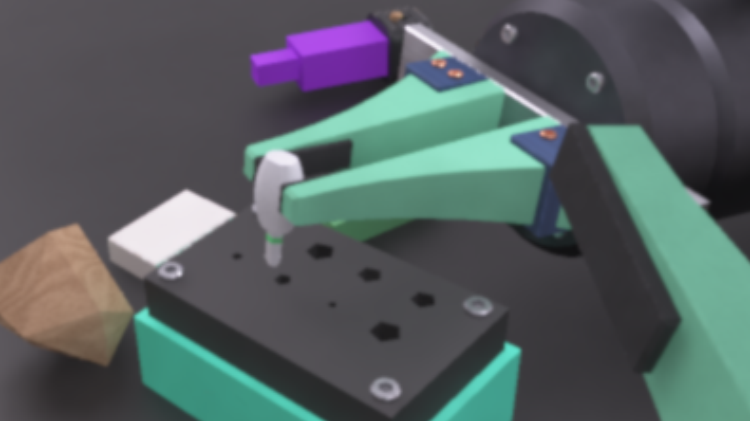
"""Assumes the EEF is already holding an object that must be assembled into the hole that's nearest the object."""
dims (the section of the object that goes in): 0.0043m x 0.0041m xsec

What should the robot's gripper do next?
Swing the object's tail end 6 deg left and 3 deg toward the camera, pivoting on its tip. Move the object 2.5 mm right and 0.8 mm away from the camera. Then guide it straight in.
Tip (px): [273, 264]
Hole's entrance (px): [282, 279]
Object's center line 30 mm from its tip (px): [281, 167]
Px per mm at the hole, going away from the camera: 2.3
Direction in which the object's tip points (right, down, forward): [0.01, 0.85, 0.52]
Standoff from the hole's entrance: 5.9 mm
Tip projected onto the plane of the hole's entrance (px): [273, 281]
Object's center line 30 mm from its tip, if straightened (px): [269, 170]
